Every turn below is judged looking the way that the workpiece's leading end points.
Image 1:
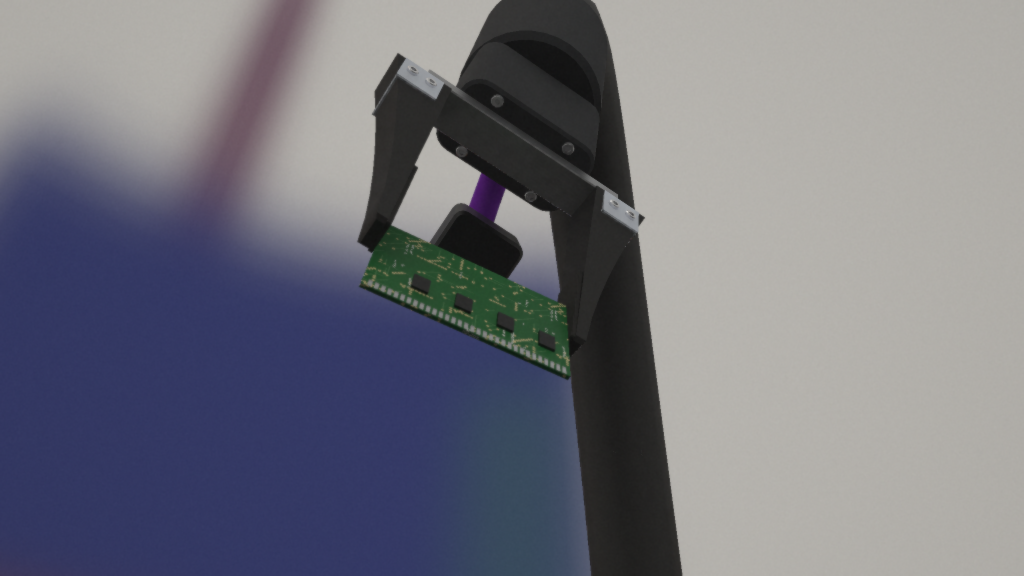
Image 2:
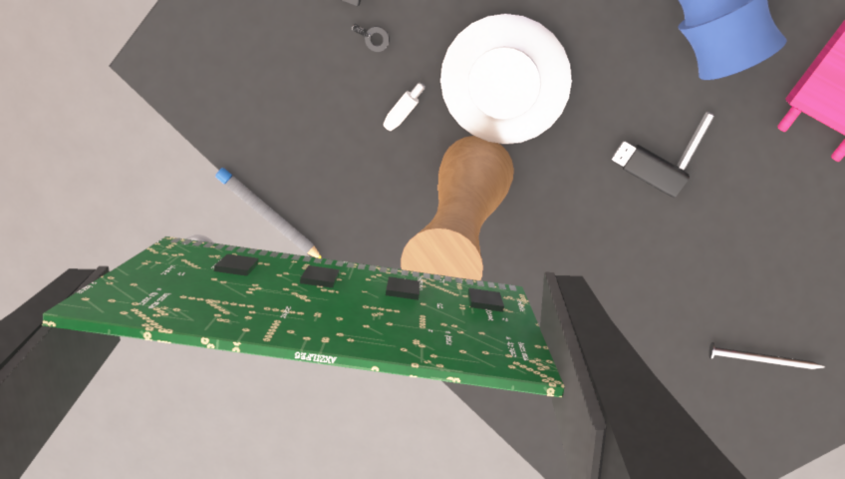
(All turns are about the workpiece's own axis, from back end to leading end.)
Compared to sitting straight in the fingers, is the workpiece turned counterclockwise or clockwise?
Clockwise
